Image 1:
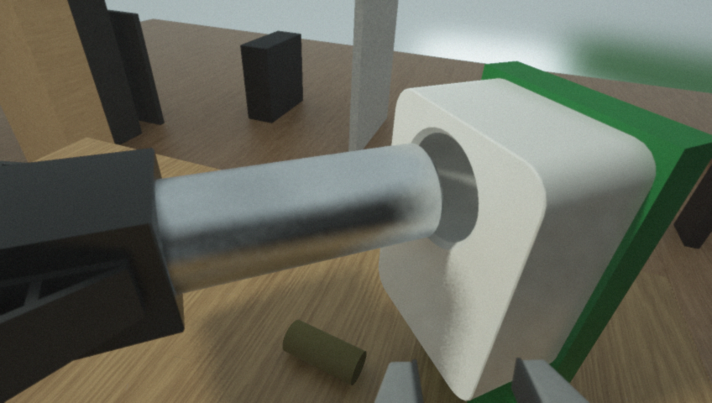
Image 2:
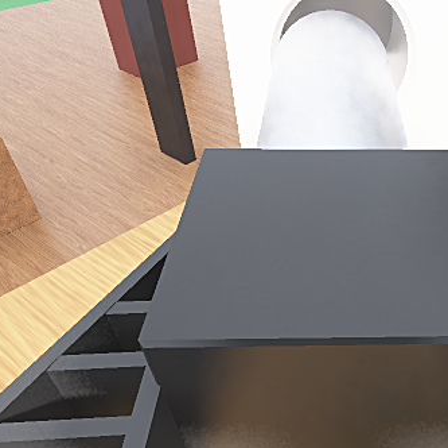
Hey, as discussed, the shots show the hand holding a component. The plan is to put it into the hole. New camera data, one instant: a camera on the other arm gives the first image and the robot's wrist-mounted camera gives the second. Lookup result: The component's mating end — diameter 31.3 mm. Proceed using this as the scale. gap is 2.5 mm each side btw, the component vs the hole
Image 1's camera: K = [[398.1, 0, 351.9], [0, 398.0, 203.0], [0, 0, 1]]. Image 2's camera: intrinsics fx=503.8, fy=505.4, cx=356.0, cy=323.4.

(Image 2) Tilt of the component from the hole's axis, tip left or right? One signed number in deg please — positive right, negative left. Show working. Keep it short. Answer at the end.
Tip at (331, 73)
50 mm back along its center line: (333, 167)
If it were straight, that would be at (344, 166)
The difference has a component of 11.5 px left
At about 4.91 px/mm, that's 11.5 / 4.91 = 2.3 mm
Its tail end leans asin(2.3 / 50) = 3° that way, so its tip points right
Final answer: 3
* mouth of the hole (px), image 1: (436, 189)
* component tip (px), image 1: (419, 189)
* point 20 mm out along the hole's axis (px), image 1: (382, 201)
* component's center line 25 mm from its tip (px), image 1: (349, 203)
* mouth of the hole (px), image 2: (344, 62)
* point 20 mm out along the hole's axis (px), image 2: (350, 91)
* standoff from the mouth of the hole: 3.9 mm
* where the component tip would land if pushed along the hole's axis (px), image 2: (330, 68)
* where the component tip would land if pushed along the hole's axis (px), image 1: (429, 187)
